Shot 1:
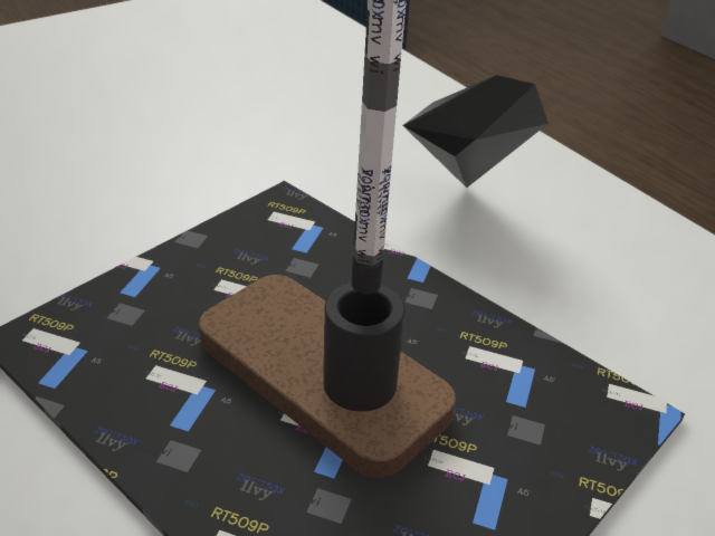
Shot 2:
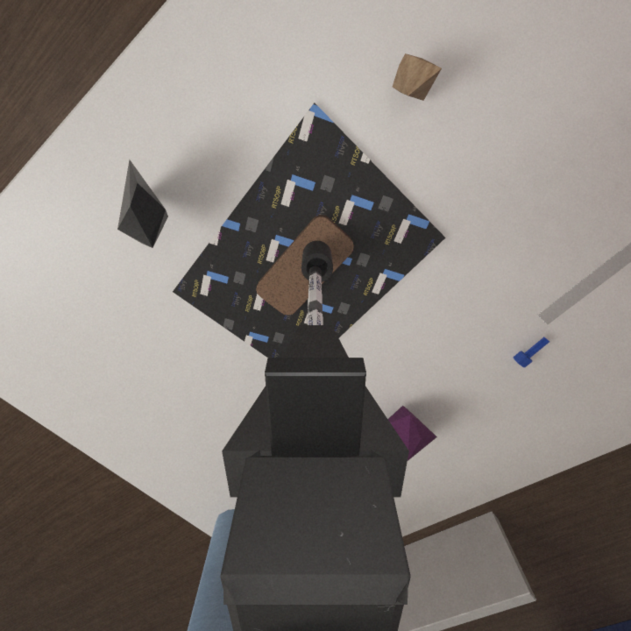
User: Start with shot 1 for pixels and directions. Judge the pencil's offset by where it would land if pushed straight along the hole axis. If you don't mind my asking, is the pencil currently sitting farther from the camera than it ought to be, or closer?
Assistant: farther
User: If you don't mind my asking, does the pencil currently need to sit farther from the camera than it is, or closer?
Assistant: closer
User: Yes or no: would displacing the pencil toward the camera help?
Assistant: Yes
